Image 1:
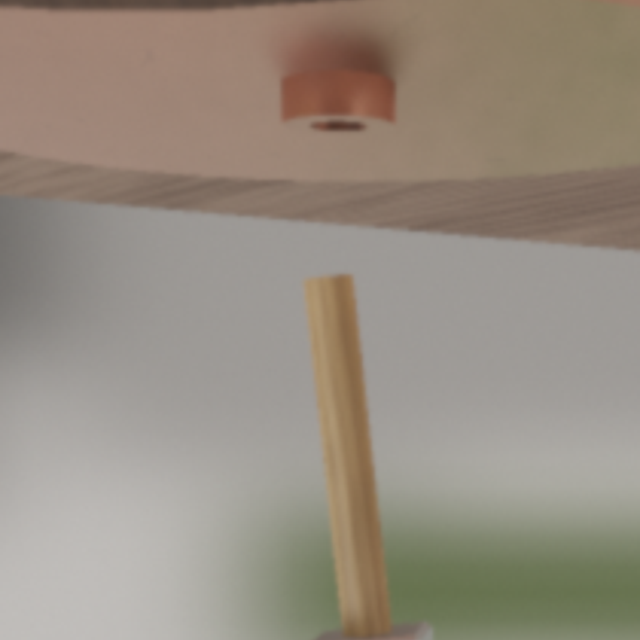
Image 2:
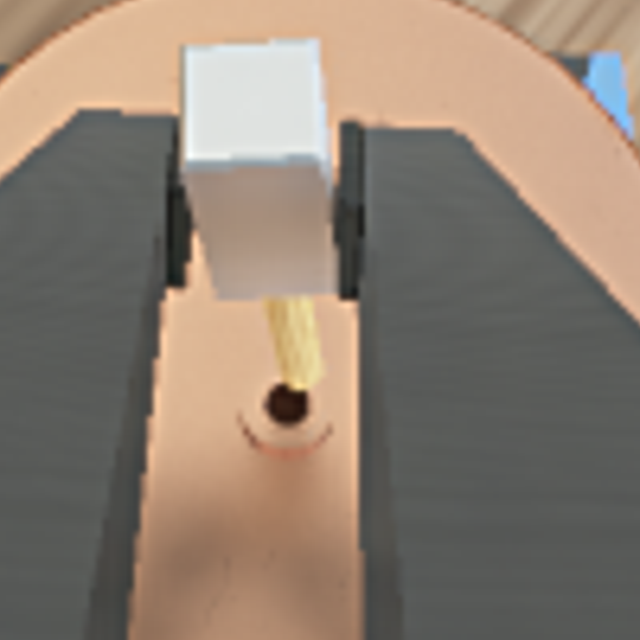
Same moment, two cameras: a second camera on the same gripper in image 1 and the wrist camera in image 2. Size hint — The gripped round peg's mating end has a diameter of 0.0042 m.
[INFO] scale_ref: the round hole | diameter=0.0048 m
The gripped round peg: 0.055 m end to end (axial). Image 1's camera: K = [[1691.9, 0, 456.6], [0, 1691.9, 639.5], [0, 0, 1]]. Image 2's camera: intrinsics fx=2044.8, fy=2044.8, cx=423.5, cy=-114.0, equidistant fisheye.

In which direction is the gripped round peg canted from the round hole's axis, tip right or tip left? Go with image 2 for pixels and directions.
Right

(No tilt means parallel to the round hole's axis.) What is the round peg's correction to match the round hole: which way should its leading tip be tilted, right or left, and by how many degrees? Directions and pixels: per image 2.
Left, 6 degrees
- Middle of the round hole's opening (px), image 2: (287, 404)
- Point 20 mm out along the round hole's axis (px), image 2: (294, 337)
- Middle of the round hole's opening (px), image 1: (338, 126)
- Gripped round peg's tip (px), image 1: (328, 278)
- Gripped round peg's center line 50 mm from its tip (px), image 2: (255, 132)
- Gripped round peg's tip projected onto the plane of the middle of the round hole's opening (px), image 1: (326, 125)
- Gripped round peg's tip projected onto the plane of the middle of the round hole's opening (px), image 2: (296, 408)

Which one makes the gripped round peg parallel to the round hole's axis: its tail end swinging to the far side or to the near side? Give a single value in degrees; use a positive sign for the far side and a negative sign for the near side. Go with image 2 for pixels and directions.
0

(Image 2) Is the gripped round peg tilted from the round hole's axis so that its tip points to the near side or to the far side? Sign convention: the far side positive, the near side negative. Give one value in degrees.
0
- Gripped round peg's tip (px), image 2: (301, 368)
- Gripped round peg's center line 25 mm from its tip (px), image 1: (361, 577)
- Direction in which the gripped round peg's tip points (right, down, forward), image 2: [0.01, 0.55, 0.83]
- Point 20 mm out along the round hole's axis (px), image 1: (340, 372)
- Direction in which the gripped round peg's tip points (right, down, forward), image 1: [-0.10, -0.99, -0.13]
